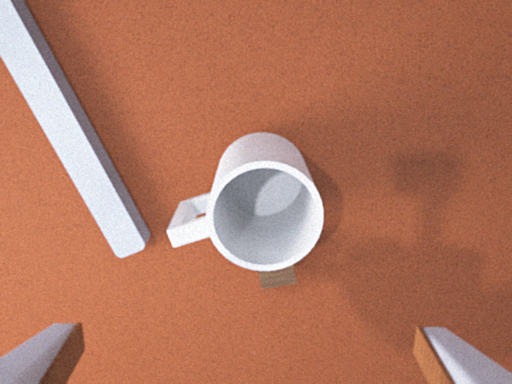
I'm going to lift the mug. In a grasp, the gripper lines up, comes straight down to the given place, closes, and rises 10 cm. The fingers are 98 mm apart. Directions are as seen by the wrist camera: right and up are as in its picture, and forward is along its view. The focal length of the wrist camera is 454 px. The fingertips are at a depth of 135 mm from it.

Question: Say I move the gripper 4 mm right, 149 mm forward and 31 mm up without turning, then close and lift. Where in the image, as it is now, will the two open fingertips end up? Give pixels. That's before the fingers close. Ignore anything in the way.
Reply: (181, 209) and (338, 211)

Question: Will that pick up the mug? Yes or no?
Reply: Yes
